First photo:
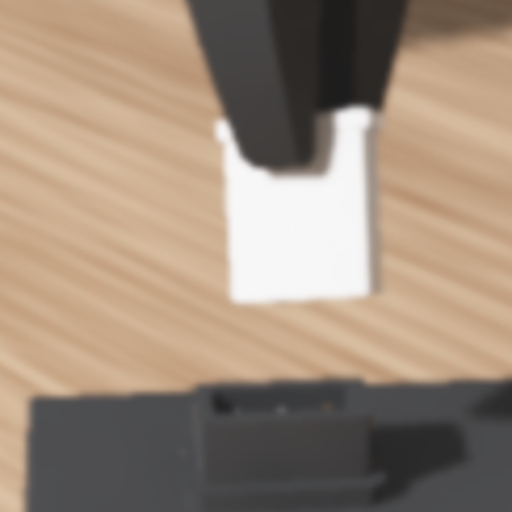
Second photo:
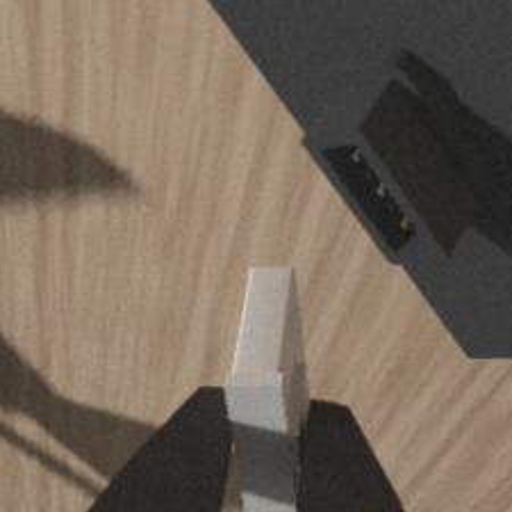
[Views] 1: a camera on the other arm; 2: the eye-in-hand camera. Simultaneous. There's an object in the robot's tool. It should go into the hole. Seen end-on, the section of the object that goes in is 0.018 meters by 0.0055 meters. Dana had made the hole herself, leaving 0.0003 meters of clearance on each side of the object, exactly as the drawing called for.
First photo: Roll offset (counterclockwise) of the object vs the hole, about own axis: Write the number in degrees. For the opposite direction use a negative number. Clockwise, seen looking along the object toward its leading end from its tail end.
-28
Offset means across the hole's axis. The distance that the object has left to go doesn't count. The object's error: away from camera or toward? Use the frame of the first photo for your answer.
Toward the camera.
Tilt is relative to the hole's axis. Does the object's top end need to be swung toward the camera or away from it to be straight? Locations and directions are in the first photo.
The top end needs to be swung toward the camera.
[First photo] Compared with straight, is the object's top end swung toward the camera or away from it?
The top end is swung away from the camera.
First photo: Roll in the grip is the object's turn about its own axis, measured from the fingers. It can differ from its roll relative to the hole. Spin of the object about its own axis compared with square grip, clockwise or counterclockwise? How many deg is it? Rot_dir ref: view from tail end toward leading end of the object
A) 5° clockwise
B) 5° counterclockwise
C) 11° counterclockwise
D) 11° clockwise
C
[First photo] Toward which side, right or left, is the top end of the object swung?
left
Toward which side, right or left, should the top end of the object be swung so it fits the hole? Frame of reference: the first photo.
right
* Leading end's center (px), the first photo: (308, 299)
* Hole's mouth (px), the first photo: (282, 399)
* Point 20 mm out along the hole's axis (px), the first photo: (283, 263)
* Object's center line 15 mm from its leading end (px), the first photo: (302, 176)
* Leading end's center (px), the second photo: (279, 323)
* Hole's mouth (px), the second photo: (375, 201)
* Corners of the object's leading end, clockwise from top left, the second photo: (250, 266), (295, 264), (307, 377), (265, 377)
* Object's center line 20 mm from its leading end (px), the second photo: (264, 440)
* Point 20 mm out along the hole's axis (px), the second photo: (301, 319)
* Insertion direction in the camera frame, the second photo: [0.47, -0.72, 0.51]
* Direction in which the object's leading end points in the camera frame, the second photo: [0.07, -0.59, 0.80]
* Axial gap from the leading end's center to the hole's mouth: 1.8 cm
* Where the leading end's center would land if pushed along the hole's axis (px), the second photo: (347, 218)
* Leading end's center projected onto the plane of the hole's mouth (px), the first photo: (306, 425)
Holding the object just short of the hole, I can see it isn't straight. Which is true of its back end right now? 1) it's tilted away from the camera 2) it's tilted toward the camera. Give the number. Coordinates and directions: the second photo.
2
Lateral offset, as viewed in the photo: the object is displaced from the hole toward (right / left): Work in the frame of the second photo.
Left
